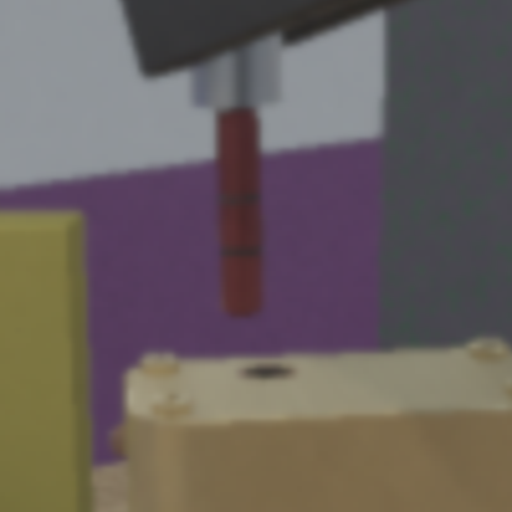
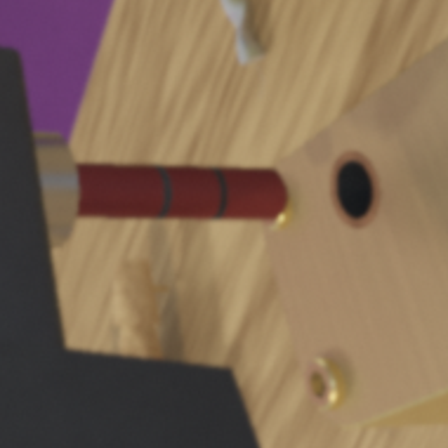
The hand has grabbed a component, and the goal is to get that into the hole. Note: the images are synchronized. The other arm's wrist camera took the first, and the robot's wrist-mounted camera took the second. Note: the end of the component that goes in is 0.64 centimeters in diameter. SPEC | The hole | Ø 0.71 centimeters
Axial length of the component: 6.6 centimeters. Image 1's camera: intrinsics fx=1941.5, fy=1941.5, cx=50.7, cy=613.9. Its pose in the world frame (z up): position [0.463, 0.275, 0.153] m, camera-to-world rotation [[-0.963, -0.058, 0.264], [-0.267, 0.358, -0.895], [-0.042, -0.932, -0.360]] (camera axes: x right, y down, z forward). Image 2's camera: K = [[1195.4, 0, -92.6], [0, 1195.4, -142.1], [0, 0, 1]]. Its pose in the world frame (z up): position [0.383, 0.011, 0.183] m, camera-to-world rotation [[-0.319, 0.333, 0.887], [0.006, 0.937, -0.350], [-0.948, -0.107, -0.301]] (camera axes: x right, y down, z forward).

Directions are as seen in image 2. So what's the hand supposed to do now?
Shift the component 1 mm up in the image and 3 mm closer to the camera. Then push it straight in.

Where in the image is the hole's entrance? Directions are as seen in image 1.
[266, 372]

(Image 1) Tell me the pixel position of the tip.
[243, 313]

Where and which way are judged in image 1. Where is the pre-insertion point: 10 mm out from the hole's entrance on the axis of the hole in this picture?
[266, 305]

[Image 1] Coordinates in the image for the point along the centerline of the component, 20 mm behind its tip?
[238, 174]

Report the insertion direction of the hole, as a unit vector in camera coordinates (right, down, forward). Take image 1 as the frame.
[0.04, 0.93, 0.36]

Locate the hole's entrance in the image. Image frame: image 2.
[354, 189]

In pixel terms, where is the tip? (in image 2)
[277, 194]

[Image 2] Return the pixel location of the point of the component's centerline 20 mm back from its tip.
[132, 191]

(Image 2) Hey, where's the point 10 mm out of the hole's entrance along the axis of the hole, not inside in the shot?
[285, 187]

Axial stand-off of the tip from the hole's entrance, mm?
9 mm

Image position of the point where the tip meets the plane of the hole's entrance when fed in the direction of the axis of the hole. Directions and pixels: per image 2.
[337, 195]

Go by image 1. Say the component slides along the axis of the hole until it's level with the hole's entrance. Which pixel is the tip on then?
[243, 372]

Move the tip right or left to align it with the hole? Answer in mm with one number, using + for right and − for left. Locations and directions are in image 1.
+3
